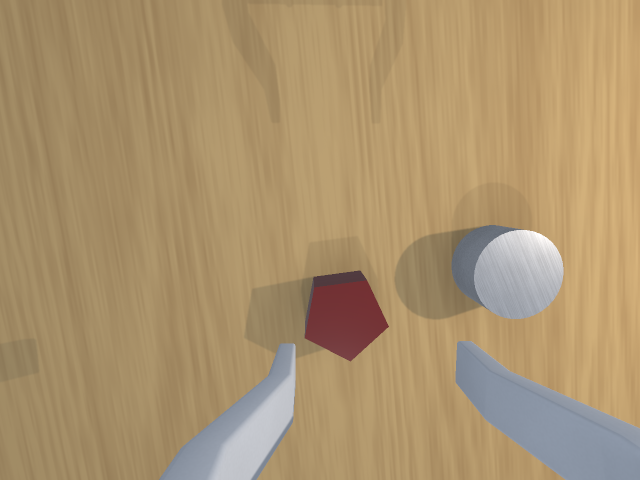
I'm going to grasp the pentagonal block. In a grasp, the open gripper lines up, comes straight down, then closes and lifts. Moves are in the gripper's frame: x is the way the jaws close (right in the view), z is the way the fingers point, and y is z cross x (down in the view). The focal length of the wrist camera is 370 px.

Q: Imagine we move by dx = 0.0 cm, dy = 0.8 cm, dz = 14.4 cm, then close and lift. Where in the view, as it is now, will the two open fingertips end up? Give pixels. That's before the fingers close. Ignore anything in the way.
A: (301, 293) and (385, 292)

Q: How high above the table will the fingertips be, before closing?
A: 2.1 cm

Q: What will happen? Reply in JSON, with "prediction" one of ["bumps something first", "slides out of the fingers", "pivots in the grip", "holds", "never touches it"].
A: {"prediction": "holds"}

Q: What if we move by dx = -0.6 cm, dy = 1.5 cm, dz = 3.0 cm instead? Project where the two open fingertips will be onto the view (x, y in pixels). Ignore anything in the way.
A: (286, 366) and (420, 364)

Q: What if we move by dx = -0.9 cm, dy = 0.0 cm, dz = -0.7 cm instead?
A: (272, 372) and (441, 370)
